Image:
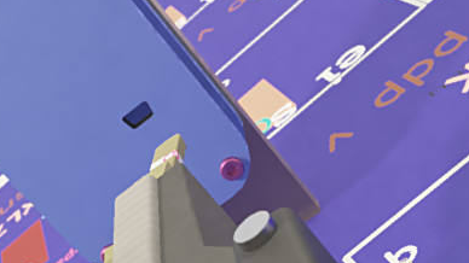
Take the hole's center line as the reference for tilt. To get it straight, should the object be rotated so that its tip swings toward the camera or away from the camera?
Away from the camera
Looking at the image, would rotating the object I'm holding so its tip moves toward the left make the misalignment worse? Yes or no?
No
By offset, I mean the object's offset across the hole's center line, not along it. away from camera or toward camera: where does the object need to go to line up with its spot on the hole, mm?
away from camera, 4.7 mm
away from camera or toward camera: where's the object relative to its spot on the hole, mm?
toward camera, 4.7 mm
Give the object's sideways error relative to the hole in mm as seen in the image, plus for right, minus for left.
+6.6 mm
